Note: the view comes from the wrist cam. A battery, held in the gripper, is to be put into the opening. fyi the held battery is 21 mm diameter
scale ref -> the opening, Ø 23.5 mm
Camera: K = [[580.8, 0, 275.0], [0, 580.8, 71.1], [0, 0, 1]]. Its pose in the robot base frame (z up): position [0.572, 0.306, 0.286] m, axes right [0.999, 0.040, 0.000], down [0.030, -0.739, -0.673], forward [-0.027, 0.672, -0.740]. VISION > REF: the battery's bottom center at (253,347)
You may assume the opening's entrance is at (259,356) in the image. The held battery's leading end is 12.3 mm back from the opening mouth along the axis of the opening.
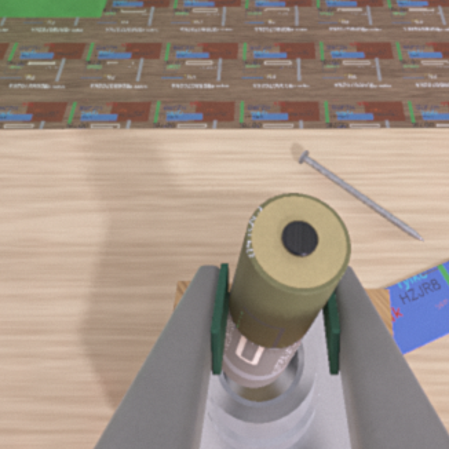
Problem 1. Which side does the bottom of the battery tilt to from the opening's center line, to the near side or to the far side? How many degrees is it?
2° to the far side
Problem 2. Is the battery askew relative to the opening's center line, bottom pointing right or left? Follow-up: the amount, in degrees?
9° left
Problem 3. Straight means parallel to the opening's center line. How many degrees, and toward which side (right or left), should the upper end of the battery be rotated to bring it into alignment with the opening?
9° to the left
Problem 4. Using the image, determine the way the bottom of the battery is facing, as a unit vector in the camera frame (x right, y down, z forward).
[-0.16, 0.65, 0.74]
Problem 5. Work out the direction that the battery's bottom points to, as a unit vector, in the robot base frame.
[-0.16, 0.01, -0.99]
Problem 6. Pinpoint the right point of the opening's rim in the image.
(298,352)
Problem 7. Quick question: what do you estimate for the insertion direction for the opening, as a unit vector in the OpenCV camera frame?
[0.00, 0.67, 0.74]
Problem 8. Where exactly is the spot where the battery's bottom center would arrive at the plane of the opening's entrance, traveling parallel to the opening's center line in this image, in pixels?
(254,360)
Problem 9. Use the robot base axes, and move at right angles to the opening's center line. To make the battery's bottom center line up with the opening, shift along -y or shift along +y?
+y
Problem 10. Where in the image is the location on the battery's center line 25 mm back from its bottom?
(265,317)
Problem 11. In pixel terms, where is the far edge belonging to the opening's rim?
(256,317)
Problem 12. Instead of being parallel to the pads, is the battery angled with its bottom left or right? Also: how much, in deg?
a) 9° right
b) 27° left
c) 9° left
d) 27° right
c
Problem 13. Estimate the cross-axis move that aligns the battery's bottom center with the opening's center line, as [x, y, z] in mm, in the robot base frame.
[1.6, 1.0, 0.0]
